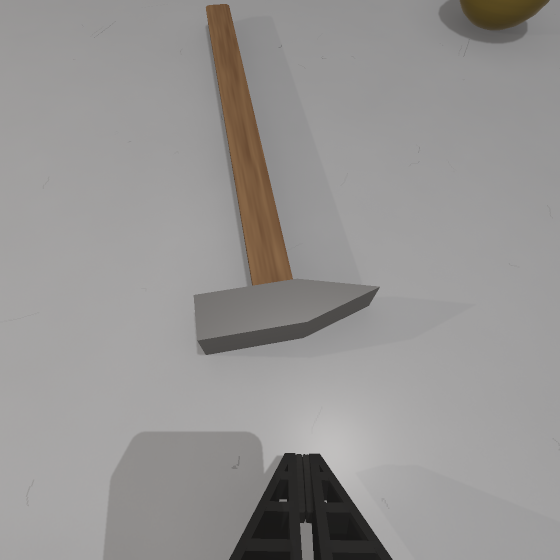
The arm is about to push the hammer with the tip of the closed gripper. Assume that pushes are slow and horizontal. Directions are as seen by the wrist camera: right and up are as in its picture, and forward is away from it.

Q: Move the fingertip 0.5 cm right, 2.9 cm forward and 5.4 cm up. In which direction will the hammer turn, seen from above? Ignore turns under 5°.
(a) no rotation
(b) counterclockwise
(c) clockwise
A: b

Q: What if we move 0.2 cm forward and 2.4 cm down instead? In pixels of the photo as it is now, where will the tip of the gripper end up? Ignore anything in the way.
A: (301, 521)

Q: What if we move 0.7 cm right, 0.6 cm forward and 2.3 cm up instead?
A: (319, 387)
